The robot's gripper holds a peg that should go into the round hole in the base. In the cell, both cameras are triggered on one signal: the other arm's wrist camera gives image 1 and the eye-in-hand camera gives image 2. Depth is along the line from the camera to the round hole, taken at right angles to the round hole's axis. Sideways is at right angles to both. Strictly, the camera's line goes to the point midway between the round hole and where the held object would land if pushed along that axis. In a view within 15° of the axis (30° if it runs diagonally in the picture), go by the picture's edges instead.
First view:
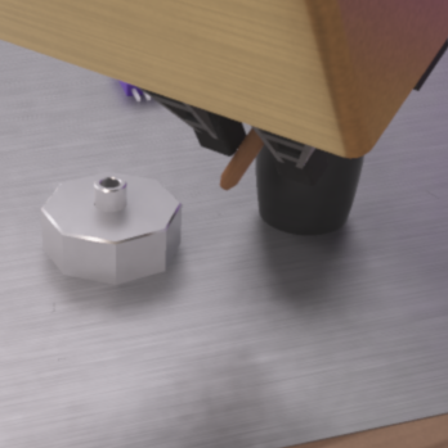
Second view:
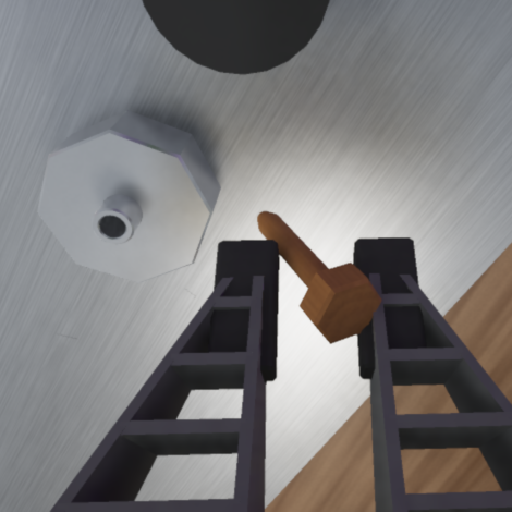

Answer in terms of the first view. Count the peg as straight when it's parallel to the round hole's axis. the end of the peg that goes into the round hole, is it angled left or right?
left
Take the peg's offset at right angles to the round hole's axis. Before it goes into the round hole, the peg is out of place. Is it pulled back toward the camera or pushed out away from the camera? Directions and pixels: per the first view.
Pulled back
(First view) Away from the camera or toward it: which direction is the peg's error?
Toward the camera.
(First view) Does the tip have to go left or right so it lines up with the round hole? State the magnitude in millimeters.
left, 29 mm
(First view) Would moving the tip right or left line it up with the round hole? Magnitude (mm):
left, 29 mm
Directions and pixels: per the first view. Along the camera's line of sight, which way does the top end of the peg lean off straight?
Toward the camera
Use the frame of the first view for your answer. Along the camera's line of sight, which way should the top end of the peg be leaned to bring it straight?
Away from the camera
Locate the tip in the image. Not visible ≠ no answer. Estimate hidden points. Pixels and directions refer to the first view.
[225, 185]
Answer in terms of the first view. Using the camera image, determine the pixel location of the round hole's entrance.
[110, 182]
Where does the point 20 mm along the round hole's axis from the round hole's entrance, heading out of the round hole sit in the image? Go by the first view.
[109, 113]
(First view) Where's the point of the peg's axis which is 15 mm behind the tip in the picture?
[251, 145]
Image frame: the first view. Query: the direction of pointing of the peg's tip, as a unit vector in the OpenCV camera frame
[-0.30, 0.56, 0.77]
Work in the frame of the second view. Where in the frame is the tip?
[263, 217]
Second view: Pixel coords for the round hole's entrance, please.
[112, 227]
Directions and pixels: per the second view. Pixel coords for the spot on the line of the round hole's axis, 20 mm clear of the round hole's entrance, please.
[74, 285]
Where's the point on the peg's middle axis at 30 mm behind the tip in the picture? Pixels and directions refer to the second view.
[344, 306]
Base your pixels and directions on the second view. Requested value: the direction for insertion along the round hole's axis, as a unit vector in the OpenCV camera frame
[-0.03, -0.48, 0.88]
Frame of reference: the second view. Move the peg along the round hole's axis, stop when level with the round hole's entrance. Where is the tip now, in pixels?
[266, 198]
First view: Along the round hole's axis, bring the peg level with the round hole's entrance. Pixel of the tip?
[223, 213]
